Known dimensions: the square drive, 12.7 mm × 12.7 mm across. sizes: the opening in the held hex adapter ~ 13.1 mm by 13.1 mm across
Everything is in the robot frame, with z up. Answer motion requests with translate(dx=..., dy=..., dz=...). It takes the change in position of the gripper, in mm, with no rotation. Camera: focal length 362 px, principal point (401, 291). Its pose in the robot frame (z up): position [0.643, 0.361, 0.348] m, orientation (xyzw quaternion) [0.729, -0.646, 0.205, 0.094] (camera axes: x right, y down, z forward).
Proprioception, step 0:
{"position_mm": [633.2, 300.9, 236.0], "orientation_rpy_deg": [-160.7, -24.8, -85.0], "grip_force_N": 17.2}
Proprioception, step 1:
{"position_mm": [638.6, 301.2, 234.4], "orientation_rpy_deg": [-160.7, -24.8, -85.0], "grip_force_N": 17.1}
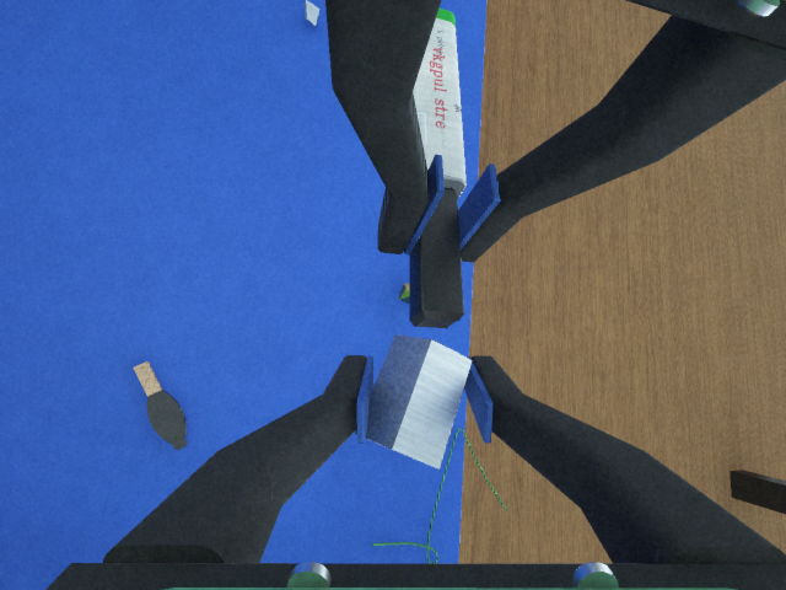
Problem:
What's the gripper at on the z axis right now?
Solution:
234.4
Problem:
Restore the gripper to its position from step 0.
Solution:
translate(dx=-5.4, dy=-0.3, dz=1.6)
